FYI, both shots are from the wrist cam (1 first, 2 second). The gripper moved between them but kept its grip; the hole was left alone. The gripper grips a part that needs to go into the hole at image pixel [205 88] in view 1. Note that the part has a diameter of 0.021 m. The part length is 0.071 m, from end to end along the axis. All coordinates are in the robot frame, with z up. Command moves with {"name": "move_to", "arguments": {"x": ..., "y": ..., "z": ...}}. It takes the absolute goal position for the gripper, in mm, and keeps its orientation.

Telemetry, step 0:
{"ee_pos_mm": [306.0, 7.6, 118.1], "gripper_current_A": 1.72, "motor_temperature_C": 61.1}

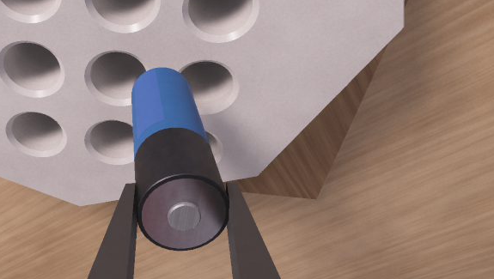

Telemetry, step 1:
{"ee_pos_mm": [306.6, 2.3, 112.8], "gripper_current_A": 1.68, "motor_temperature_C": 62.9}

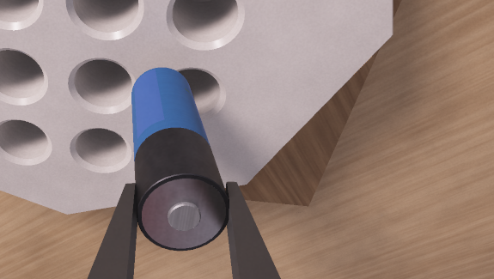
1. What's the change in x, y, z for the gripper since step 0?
[0.6, -5.3, -5.3]

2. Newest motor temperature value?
62.9 C
